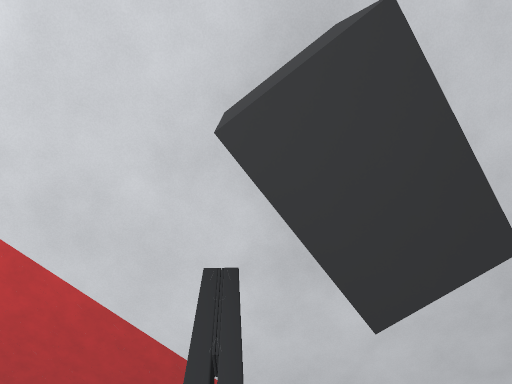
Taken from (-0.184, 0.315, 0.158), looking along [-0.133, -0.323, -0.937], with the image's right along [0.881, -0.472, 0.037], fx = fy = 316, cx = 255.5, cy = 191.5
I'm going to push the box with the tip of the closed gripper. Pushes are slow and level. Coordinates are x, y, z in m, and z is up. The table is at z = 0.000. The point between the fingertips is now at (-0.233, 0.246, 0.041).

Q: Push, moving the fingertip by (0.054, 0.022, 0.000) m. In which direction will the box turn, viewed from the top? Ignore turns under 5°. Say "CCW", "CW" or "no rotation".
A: CW
